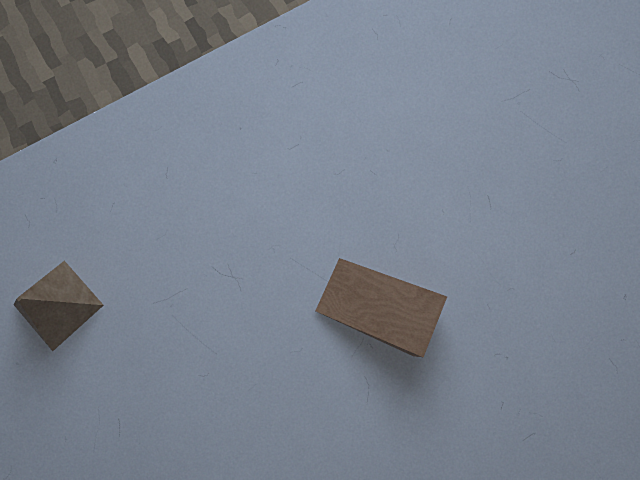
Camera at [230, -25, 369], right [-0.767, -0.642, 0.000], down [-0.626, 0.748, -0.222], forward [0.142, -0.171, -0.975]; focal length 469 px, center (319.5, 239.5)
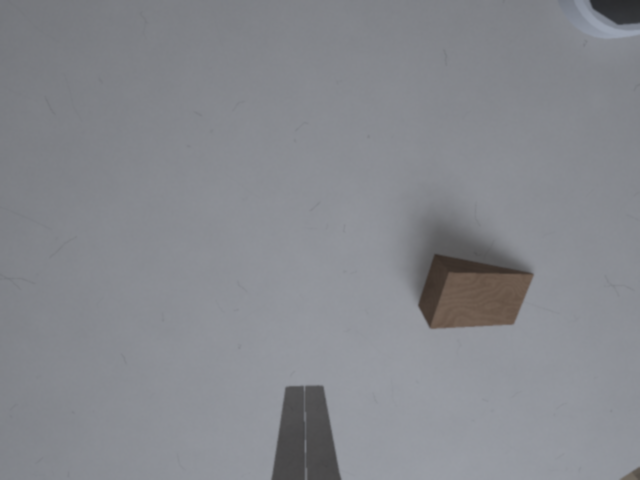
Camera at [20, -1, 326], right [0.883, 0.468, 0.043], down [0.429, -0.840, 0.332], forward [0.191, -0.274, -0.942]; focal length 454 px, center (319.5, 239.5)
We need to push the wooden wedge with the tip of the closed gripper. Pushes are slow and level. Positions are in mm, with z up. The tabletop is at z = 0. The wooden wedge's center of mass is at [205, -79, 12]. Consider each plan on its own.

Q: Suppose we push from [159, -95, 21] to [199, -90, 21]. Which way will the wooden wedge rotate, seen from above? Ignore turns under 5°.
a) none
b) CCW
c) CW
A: b

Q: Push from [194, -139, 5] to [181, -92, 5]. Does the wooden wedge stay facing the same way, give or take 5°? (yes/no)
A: no

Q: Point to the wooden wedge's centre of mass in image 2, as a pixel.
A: [466, 293]

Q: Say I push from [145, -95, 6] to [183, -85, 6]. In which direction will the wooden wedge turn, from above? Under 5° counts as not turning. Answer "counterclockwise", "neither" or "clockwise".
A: neither

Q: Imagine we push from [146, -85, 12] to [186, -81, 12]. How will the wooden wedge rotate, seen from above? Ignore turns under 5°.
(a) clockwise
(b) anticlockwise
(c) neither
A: c

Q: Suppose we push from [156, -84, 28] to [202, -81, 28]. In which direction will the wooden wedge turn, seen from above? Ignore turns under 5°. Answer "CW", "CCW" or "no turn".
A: no turn
